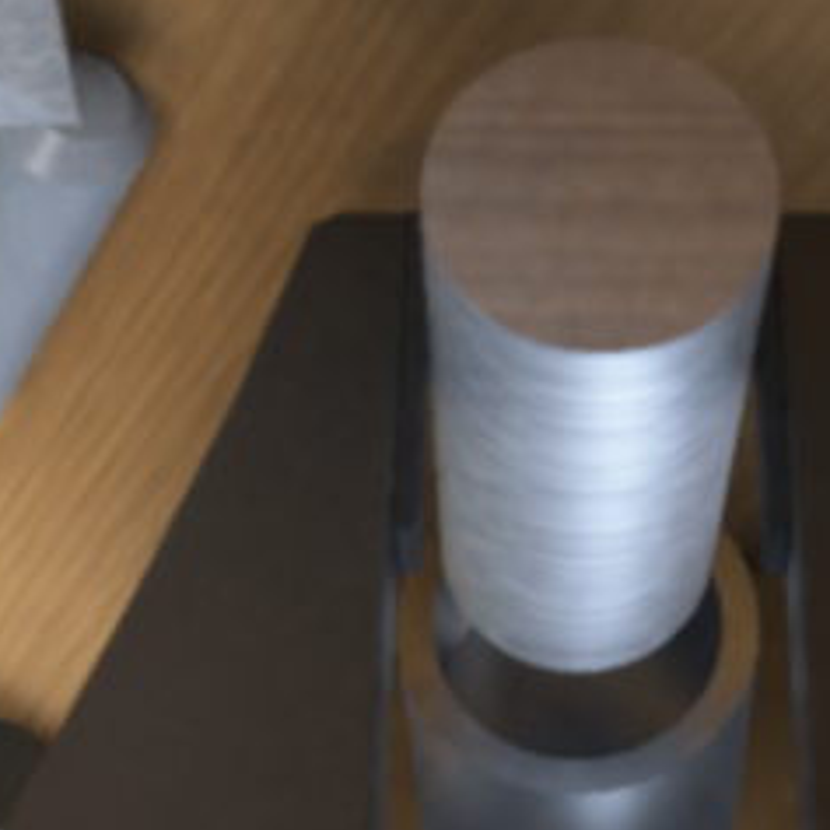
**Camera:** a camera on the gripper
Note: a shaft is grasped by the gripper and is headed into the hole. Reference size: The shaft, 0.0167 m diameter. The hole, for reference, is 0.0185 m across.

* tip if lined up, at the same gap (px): (577, 573)
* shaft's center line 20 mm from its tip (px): (585, 409)
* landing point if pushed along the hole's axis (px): (577, 590)
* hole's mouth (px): (577, 622)
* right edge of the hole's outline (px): (723, 622)
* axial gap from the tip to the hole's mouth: 7.1 mm
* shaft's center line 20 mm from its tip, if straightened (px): (576, 379)
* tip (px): (577, 540)
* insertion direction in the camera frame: [0.00, 0.53, 0.85]

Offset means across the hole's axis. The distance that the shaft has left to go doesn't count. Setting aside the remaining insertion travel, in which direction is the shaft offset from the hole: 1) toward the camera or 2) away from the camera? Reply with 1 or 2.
2

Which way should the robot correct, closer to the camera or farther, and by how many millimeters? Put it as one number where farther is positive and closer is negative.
-2.2 mm
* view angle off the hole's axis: 24.6°

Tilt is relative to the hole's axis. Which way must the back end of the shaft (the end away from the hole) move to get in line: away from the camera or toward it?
Away from the camera

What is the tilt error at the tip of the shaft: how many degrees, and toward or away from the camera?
5.4° away from the camera

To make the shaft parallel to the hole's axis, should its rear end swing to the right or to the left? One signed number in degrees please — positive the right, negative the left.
-1.4
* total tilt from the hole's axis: 5.6°
